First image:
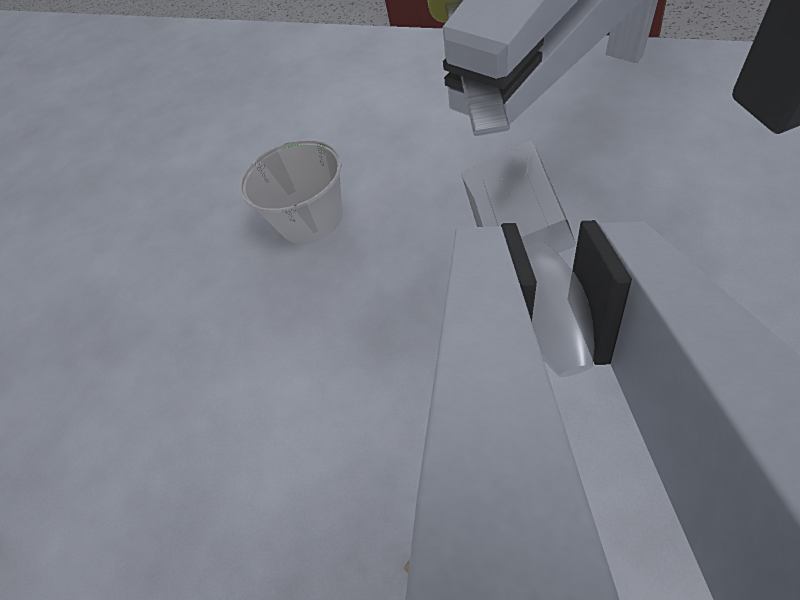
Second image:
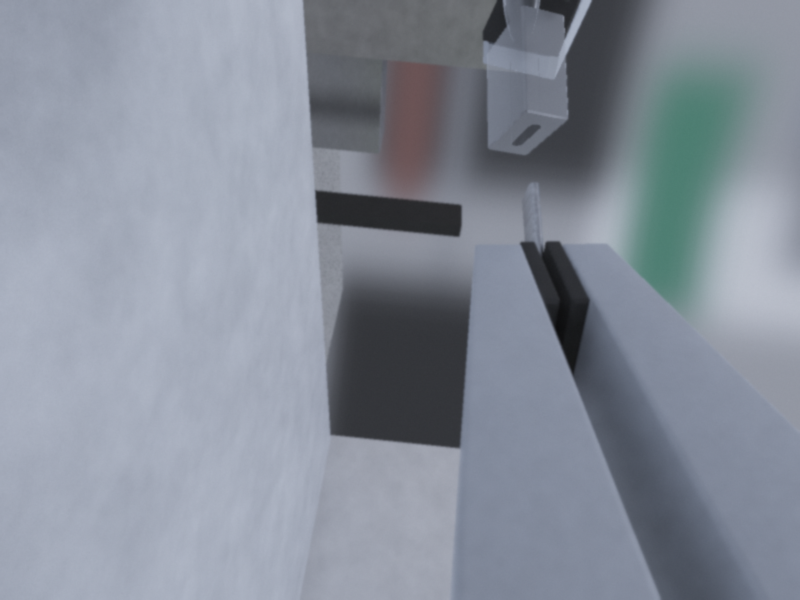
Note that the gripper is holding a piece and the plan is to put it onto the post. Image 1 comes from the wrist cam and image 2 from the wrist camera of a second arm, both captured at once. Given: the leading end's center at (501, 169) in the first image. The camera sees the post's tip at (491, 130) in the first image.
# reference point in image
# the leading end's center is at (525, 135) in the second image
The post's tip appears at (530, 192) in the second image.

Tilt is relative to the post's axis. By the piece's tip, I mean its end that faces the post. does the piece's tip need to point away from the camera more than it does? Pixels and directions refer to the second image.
no
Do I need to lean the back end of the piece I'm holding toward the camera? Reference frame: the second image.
No.
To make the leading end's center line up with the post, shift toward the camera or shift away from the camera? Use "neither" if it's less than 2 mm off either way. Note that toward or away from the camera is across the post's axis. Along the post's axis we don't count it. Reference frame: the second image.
neither
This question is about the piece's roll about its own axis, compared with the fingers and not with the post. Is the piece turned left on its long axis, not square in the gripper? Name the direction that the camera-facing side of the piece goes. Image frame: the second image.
No
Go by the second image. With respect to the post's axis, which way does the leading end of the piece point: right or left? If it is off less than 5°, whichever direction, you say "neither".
neither
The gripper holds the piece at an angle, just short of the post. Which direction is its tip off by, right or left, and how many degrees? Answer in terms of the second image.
Left, 2 degrees
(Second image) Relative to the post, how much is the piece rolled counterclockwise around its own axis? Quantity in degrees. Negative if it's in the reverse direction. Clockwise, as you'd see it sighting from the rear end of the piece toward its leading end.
+18
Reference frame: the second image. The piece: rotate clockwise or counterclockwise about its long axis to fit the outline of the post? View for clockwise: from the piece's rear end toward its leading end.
Clockwise
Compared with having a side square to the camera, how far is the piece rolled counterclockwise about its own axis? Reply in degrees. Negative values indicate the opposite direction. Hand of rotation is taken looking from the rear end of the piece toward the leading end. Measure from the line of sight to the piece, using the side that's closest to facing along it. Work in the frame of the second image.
+30
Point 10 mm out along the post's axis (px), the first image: (500, 165)
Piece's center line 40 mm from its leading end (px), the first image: (569, 354)
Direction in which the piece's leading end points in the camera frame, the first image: [-0.14, -0.82, 0.56]
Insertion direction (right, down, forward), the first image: [-0.08, -0.84, 0.53]
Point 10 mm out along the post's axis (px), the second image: (526, 141)
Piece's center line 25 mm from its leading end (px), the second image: (522, 12)
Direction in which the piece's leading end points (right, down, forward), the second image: [-0.02, 0.98, -0.19]
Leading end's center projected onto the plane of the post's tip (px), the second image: (529, 192)
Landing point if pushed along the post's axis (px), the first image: (491, 130)
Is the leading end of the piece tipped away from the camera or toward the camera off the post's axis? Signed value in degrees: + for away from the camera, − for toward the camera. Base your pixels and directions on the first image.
+1
